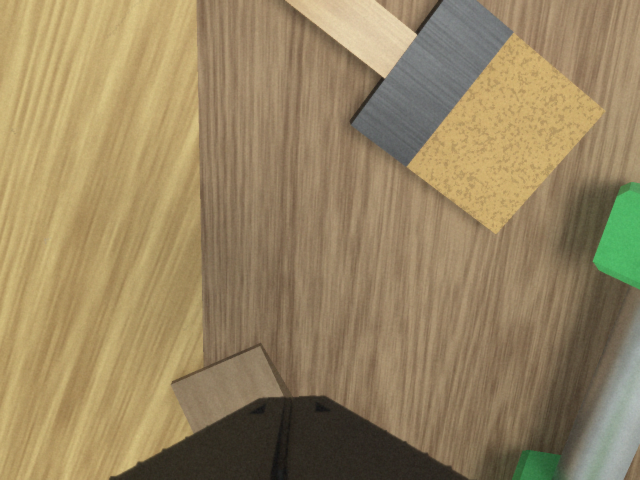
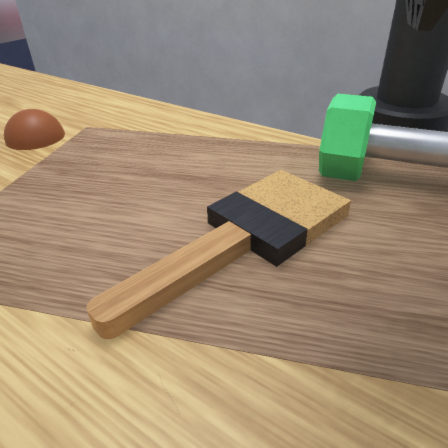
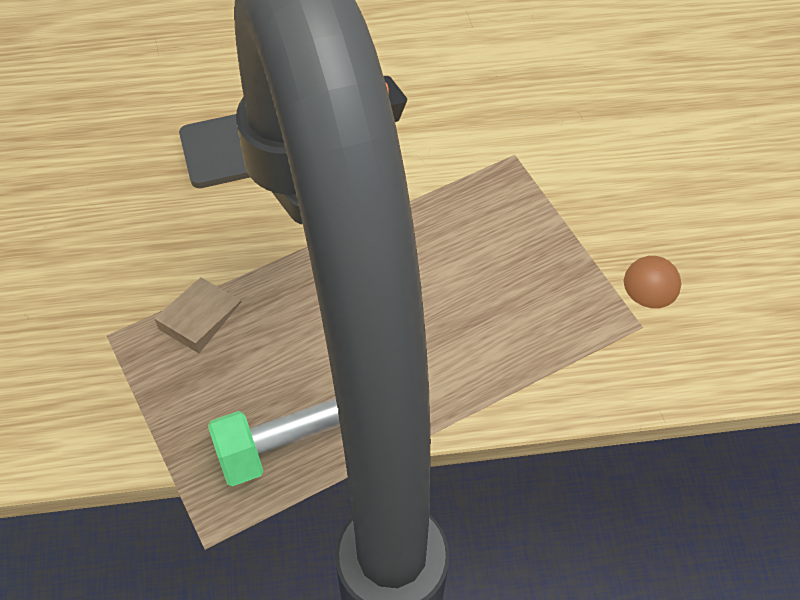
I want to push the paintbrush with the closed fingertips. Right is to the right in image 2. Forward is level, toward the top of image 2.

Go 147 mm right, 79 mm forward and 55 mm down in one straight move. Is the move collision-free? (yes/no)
yes
